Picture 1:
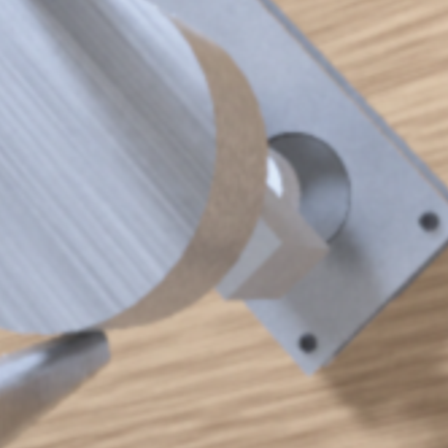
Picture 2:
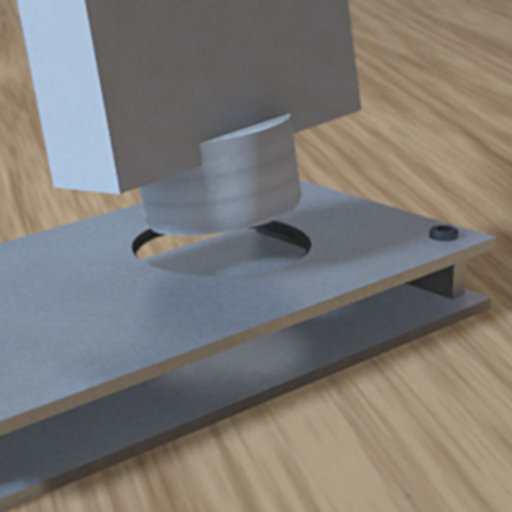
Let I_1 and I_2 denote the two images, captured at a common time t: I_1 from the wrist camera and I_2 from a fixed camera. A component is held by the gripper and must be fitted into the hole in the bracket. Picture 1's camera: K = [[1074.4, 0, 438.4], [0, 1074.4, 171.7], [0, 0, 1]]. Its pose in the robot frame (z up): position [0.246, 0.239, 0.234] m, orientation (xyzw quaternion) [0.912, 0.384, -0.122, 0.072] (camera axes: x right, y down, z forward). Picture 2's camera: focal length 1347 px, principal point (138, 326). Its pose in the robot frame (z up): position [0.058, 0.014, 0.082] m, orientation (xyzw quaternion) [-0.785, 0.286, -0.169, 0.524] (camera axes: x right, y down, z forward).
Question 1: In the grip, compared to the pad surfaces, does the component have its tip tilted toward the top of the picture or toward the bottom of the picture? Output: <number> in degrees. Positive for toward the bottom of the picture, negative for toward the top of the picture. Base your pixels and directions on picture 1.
+8
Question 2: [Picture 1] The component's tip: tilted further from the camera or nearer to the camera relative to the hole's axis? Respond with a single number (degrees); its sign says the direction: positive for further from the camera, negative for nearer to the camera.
+5
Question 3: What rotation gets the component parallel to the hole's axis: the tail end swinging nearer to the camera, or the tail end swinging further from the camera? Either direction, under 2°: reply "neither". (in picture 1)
Further
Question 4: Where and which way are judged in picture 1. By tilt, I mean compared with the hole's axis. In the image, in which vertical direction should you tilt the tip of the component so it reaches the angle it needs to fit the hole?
Up
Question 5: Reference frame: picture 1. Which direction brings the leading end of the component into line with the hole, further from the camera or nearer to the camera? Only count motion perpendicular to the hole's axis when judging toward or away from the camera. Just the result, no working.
Nearer
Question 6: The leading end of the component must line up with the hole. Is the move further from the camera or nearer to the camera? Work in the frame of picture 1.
Nearer
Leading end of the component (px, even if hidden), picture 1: (252, 198)
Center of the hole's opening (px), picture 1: (293, 193)
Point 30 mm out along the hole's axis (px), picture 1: (232, 201)
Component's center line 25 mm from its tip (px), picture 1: (204, 187)
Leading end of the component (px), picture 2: (224, 213)
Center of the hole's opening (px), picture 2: (221, 243)
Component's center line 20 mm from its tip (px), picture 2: (202, 77)
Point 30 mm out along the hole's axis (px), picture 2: (218, 47)
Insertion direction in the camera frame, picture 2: [0.03, 0.92, 0.39]
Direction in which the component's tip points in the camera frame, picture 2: [0.17, 0.94, 0.31]
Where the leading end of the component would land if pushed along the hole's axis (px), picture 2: (224, 259)
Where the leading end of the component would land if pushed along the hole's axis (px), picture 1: (266, 196)
